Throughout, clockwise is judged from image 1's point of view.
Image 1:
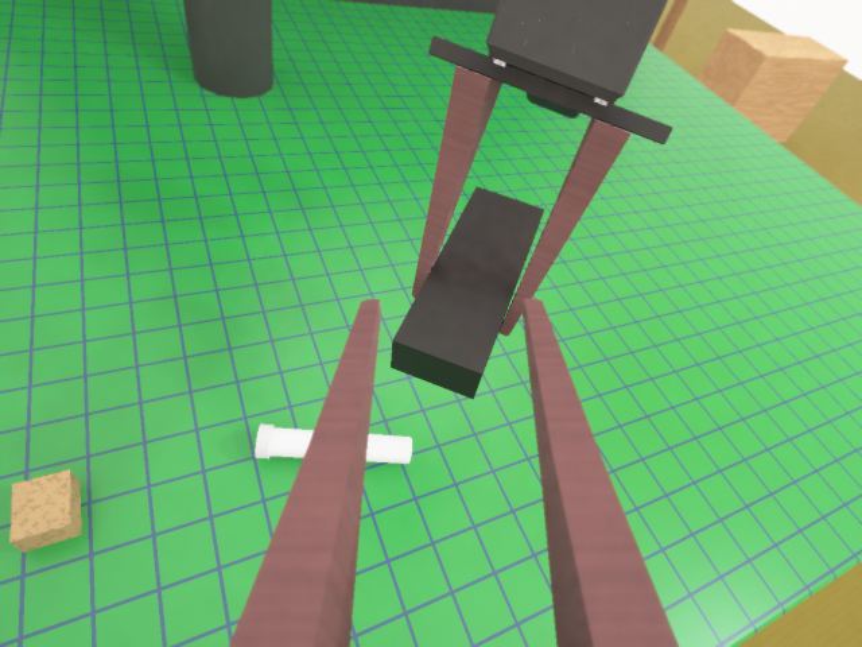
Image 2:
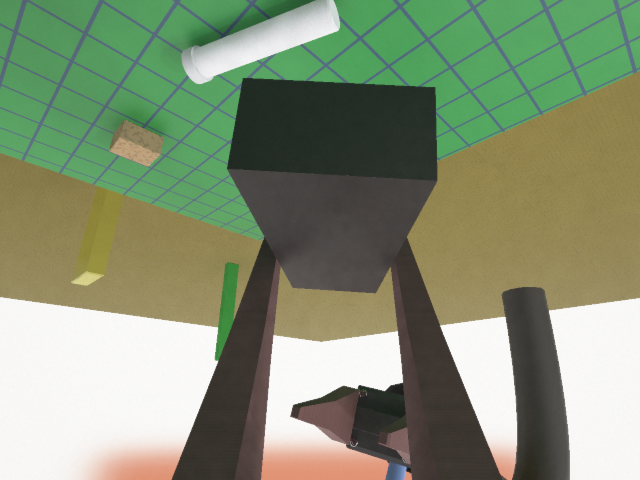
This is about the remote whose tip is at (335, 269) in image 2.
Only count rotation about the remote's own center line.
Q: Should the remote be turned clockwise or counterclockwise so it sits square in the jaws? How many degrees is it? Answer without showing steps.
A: 4° clockwise

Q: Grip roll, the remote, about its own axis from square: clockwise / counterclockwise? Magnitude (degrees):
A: 4° counterclockwise
